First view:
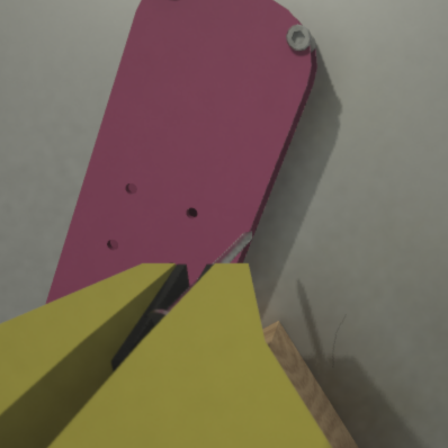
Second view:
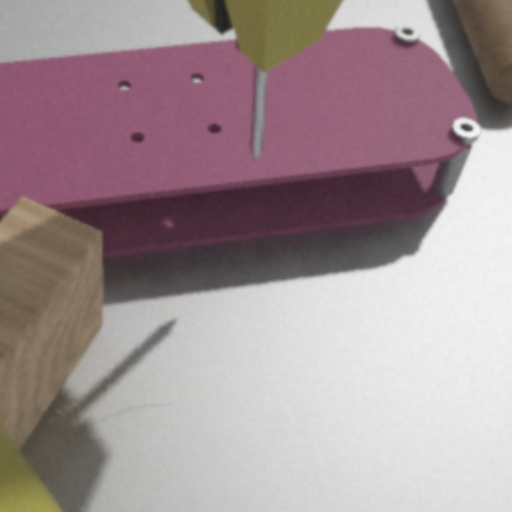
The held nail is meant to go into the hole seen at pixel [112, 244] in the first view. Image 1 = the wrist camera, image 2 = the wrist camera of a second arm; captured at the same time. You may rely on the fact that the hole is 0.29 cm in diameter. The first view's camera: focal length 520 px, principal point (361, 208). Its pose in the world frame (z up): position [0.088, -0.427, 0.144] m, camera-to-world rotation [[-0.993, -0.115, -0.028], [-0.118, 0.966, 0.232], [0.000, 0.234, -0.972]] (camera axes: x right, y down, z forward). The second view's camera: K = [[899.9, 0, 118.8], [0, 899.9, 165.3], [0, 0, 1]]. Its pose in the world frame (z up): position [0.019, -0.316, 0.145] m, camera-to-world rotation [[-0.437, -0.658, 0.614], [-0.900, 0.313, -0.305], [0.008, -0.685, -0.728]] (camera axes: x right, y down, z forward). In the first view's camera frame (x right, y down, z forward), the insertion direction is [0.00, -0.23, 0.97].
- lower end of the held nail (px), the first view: (251, 232)
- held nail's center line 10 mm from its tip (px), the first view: (238, 245)
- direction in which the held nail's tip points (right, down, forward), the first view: [0.09, -0.26, 0.96]
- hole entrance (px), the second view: (124, 85)
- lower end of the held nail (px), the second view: (255, 162)
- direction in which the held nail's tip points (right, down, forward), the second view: [0.06, 0.73, 0.68]
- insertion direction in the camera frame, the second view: [-0.01, 0.69, 0.73]
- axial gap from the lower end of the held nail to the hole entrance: 6 mm
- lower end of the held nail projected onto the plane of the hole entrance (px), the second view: (251, 184)
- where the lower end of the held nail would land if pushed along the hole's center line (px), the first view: (256, 225)
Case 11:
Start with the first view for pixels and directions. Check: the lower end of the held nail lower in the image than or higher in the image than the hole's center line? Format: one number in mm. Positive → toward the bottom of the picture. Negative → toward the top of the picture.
-5
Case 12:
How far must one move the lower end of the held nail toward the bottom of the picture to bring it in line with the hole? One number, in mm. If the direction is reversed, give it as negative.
5
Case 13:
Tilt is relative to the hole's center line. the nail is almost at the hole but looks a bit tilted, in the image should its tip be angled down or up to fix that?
its tip should be angled down.
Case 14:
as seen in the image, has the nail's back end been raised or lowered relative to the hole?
it's been lowered.
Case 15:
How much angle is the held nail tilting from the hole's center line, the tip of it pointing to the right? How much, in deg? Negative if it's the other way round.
5.2
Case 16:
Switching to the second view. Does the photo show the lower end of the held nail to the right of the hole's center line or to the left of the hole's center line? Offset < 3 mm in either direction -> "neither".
right
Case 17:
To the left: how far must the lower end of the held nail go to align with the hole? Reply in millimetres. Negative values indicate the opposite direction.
27
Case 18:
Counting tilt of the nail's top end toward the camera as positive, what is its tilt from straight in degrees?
-3.1°
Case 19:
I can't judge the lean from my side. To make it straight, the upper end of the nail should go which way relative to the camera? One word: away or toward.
toward
